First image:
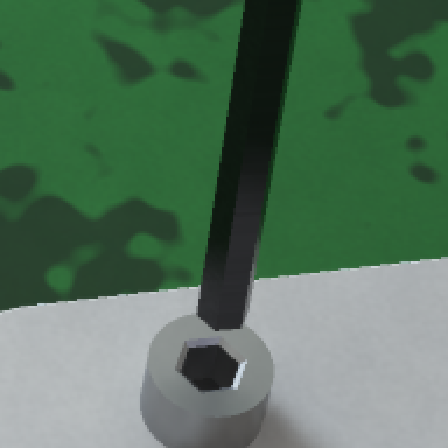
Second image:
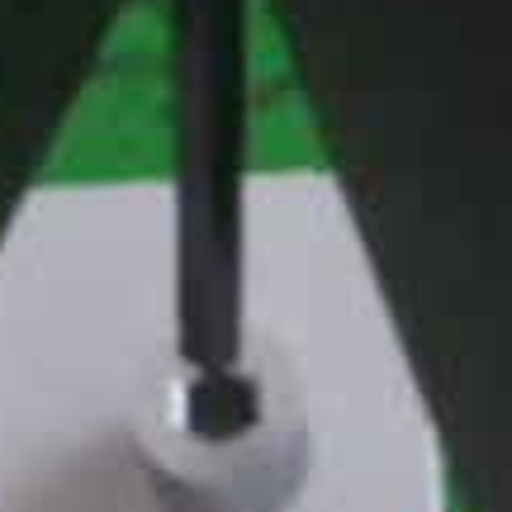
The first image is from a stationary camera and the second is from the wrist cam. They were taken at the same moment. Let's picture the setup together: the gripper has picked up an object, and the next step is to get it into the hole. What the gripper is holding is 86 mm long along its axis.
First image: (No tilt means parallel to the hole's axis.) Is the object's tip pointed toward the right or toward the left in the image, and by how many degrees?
Toward the right, 2°

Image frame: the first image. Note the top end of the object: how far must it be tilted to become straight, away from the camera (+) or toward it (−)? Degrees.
-6°

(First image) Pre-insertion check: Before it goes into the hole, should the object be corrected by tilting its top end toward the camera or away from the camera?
Its top end should be tilted 6° toward the camera.
